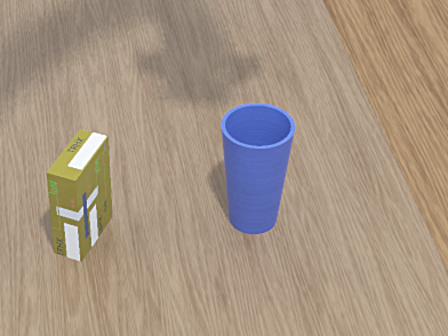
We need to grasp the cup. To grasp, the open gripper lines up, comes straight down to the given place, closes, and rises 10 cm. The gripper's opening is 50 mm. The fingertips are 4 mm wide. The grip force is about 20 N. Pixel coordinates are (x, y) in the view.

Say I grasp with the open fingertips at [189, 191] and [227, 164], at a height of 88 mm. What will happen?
A finger hits the cup on the way in.
